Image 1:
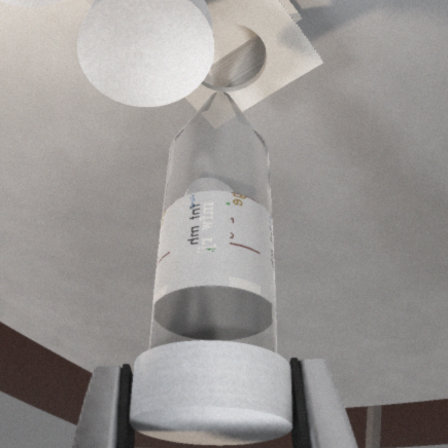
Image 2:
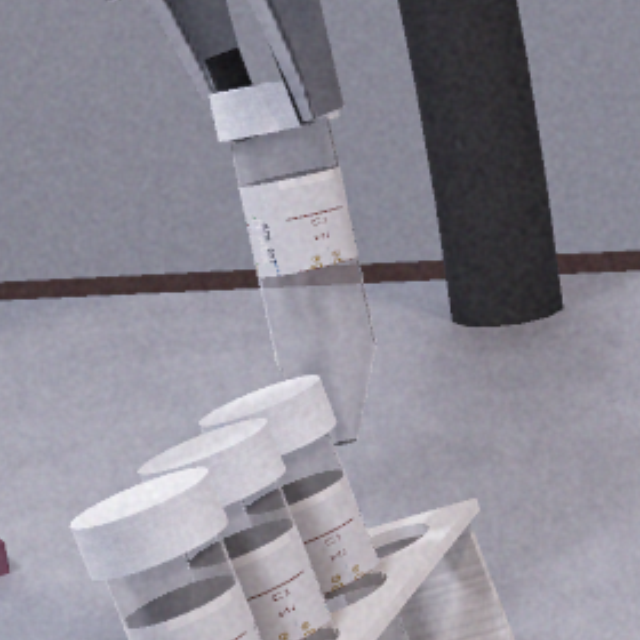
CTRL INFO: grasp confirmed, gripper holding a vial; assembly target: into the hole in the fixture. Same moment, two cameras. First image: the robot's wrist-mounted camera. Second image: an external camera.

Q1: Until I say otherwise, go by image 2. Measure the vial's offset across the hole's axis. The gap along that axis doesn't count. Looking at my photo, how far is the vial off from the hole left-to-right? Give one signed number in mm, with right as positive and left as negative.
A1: +1.2 mm

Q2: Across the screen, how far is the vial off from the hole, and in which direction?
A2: 1.2 mm to the right

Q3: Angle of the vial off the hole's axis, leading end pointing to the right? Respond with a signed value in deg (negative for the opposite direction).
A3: -9
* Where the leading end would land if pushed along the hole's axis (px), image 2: (385, 547)
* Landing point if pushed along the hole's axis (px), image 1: (216, 56)
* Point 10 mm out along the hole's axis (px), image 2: (367, 512)
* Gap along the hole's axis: 31.4 mm
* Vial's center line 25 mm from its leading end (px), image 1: (218, 155)

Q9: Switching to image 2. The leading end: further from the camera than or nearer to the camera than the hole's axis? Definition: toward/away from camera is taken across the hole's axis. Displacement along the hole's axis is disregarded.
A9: Nearer

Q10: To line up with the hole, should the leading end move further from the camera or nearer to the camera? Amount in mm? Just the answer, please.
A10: Further, 3.9 mm
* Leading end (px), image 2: (345, 442)

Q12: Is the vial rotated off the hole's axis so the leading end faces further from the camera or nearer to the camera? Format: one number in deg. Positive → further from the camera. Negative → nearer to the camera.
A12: -1
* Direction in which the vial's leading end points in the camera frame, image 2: [0.20, 0.98, 0.08]
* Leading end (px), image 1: (220, 100)
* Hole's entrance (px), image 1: (227, 58)
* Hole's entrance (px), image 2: (380, 545)
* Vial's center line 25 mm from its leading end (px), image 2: (326, 353)
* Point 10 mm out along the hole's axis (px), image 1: (229, 71)
